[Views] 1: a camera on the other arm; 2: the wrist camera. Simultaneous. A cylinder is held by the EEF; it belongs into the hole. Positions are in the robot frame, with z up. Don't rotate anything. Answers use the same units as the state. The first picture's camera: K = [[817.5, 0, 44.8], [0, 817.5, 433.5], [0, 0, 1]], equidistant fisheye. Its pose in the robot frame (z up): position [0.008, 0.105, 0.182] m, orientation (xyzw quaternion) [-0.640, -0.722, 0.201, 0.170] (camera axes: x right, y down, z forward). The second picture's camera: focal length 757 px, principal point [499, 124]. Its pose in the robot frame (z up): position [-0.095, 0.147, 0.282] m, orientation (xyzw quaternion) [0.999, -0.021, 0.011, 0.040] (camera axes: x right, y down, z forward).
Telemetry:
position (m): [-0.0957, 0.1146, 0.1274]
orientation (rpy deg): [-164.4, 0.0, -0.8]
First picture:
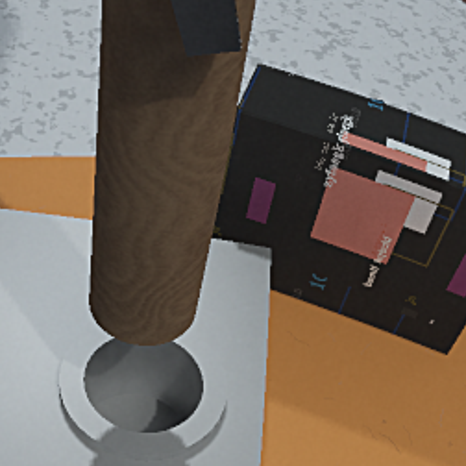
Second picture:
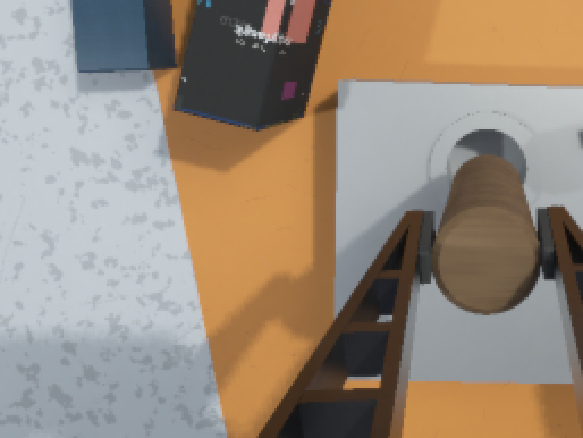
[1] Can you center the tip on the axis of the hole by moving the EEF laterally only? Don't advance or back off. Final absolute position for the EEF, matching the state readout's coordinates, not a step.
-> [-0.0956, 0.1171, 0.1274]
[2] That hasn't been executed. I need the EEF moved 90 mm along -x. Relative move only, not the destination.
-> [-0.0900, 0.0000, 0.0000]
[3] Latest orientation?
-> [-164.4, 0.0, -0.8]
